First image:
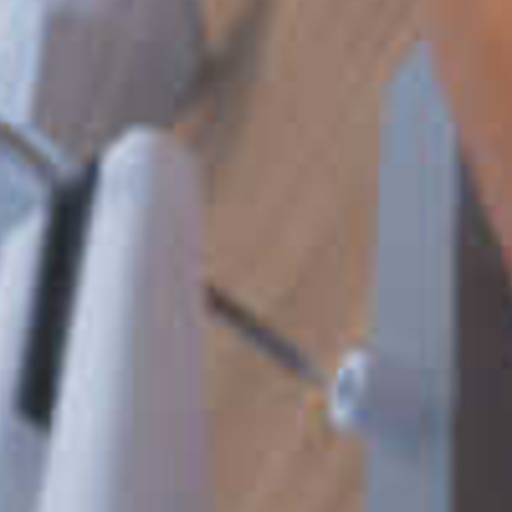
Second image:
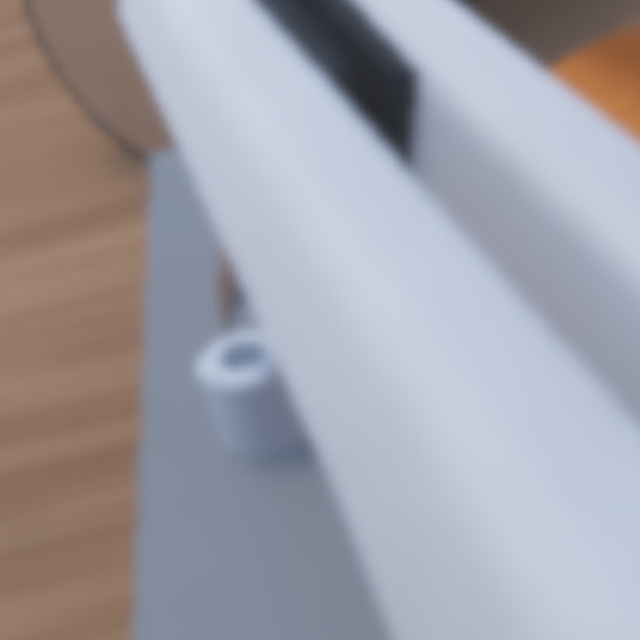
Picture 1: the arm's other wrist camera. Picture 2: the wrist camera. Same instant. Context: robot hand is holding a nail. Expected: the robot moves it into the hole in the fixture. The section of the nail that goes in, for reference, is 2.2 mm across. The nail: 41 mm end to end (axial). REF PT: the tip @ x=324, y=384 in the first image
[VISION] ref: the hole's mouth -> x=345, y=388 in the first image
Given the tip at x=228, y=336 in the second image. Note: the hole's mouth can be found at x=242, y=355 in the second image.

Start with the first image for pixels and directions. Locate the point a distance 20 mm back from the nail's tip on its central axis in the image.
x=149, y=251
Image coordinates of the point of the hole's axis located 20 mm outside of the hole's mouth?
x=121, y=318
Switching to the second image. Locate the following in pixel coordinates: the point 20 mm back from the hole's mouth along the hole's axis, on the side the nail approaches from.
x=154, y=108
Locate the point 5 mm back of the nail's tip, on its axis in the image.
x=234, y=270
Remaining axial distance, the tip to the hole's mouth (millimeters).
1.7 mm
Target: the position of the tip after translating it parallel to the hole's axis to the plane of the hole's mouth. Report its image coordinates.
x=235, y=356
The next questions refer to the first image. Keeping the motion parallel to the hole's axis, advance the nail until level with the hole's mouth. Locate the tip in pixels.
x=343, y=390
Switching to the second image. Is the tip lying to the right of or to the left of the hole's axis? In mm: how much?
0.5 mm left
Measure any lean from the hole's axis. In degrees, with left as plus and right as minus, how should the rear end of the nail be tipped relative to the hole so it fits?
+22°
